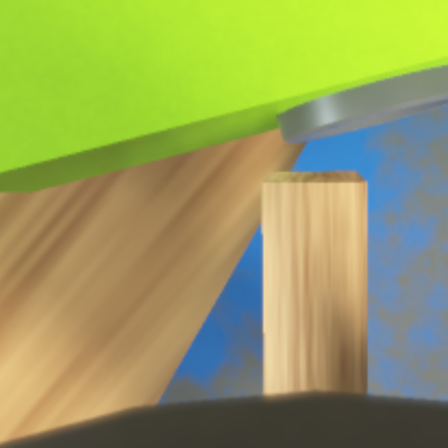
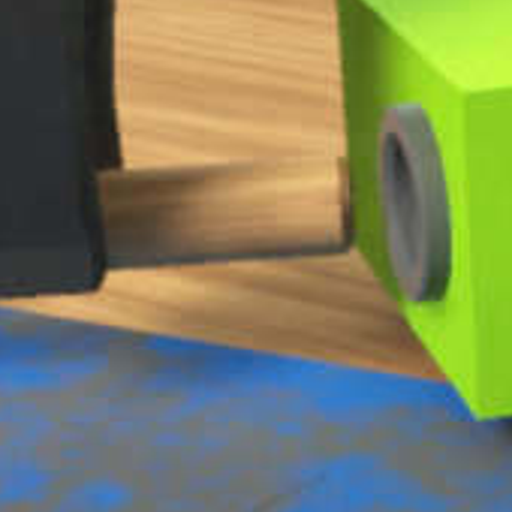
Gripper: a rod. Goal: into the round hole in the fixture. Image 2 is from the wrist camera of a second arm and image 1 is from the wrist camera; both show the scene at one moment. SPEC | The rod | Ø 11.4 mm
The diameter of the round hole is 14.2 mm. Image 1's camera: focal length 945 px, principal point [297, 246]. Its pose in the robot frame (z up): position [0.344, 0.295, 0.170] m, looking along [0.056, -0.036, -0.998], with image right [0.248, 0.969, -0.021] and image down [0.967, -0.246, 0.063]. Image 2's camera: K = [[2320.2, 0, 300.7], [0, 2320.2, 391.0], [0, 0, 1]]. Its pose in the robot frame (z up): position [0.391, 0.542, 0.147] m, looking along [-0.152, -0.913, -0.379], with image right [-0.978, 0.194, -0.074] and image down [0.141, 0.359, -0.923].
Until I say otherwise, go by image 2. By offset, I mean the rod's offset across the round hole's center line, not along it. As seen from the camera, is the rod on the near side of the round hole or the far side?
far
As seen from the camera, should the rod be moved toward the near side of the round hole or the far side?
near
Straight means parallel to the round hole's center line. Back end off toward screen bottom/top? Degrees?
Toward screen top, 3°
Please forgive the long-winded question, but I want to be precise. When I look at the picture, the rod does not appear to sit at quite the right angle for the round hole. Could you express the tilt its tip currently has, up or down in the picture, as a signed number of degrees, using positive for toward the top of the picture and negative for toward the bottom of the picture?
-3°
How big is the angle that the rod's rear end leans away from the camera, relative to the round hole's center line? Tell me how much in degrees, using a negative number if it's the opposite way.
+14
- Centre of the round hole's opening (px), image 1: [384, 118]
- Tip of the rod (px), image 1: [314, 171]
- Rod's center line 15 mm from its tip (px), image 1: [315, 308]
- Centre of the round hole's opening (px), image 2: [399, 205]
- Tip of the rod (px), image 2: [352, 203]
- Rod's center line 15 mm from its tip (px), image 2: [221, 212]
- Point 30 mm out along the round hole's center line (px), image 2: [129, 240]
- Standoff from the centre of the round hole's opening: 3.6 mm
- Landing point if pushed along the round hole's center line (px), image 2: [383, 199]
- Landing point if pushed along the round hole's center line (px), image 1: [306, 139]
